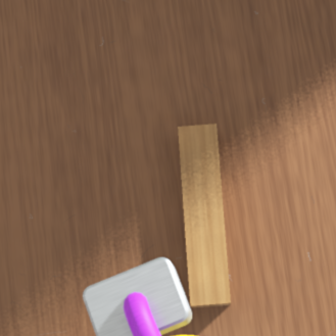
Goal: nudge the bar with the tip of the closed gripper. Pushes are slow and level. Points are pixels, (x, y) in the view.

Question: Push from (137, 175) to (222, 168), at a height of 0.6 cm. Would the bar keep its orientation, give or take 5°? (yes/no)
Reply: no

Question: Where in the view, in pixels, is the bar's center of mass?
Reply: (203, 215)

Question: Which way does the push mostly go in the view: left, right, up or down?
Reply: right
